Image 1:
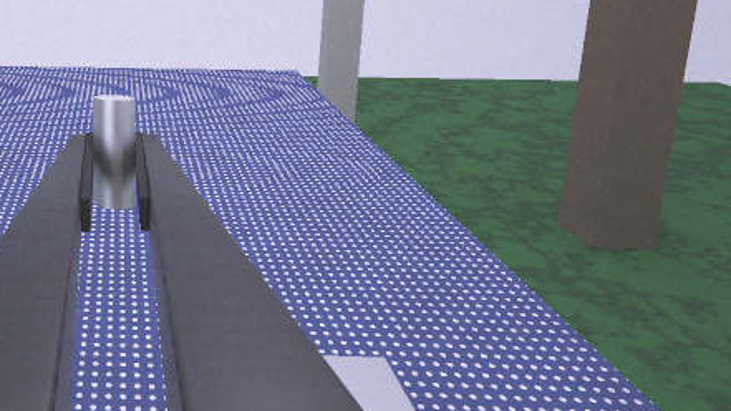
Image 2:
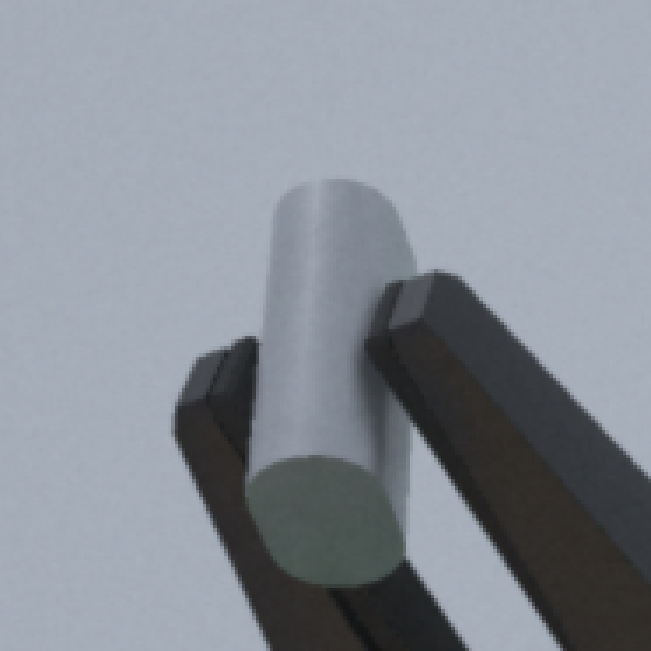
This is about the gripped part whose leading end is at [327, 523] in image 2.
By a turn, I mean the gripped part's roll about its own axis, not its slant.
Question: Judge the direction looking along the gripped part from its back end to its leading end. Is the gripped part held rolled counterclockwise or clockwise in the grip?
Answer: counterclockwise
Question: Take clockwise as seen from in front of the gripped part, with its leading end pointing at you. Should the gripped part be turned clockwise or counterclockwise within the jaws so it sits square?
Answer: counterclockwise
